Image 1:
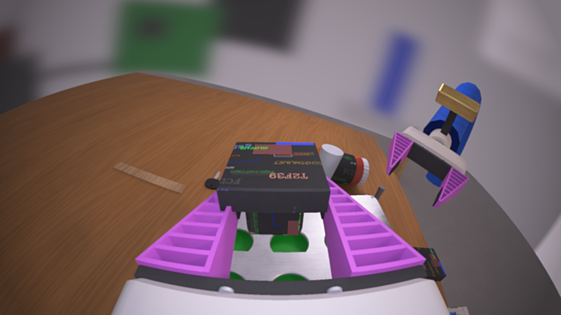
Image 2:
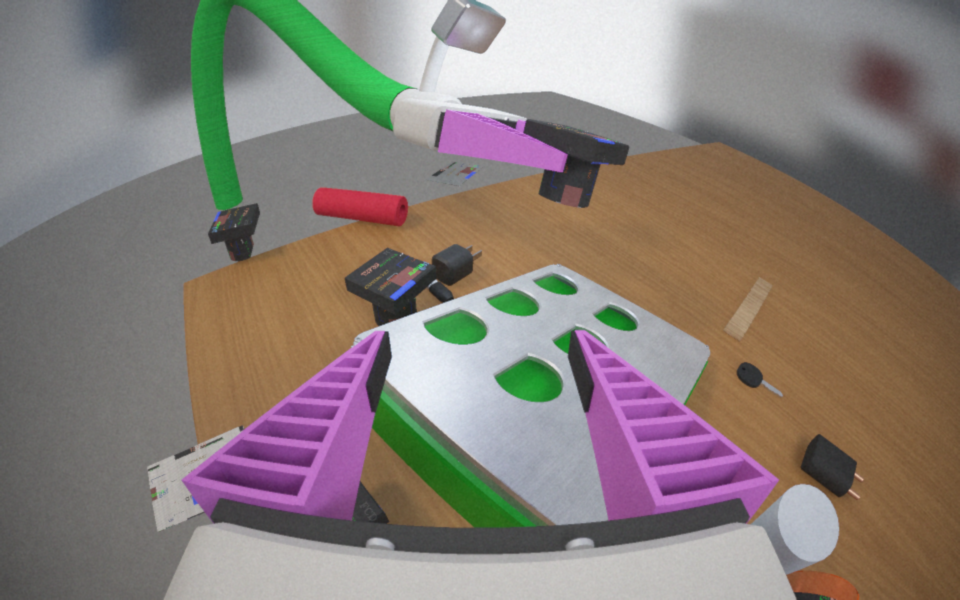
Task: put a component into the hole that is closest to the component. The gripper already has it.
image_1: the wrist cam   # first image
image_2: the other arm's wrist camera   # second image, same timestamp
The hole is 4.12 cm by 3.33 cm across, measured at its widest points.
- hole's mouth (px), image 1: (290, 291)
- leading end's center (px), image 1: (274, 223)
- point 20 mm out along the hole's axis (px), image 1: (292, 280)
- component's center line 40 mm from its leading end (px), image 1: (274, 171)
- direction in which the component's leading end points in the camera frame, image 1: [-0.01, 0.88, 0.47]
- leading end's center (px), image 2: (562, 197)
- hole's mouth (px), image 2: (513, 300)
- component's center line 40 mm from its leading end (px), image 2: (577, 141)
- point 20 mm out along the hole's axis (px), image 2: (519, 276)
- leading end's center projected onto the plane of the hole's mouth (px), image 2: (533, 300)
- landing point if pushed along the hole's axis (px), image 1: (275, 283)

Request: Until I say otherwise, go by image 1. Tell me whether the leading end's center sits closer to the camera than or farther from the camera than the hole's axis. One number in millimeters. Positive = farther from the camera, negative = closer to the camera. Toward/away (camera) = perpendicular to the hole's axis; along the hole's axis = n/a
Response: 8.1

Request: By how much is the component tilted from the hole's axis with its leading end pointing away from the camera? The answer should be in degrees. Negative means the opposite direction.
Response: 0.0

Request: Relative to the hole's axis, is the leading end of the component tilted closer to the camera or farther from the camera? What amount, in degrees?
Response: 0.0°

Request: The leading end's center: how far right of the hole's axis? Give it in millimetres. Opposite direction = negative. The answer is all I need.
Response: -14.4

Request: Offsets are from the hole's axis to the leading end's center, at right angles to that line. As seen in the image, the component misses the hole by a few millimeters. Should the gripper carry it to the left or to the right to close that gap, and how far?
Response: To the right, 14.4 mm

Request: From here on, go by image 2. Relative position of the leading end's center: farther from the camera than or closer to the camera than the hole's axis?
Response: farther

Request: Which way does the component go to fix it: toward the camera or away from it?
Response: Toward the camera, 7.9 mm.
